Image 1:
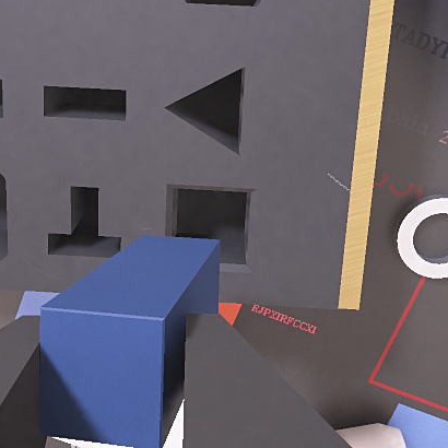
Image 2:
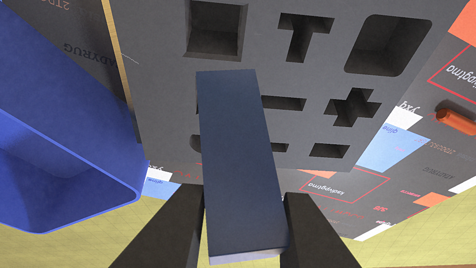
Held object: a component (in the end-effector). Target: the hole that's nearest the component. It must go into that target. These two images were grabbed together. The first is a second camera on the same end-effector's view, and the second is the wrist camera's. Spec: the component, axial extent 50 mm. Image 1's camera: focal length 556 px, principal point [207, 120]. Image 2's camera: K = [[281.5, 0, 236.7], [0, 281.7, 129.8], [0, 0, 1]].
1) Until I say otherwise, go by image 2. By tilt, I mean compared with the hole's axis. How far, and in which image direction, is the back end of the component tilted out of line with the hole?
9° to the right

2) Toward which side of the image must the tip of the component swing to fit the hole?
Right

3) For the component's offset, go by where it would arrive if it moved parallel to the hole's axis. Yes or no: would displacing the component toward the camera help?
Yes

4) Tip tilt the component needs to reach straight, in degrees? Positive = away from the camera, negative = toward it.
+11°

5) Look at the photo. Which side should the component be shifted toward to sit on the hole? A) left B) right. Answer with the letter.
A

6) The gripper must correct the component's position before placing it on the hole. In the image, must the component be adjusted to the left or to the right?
To the left

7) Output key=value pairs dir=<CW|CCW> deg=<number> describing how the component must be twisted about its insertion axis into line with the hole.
dir=CW deg=2
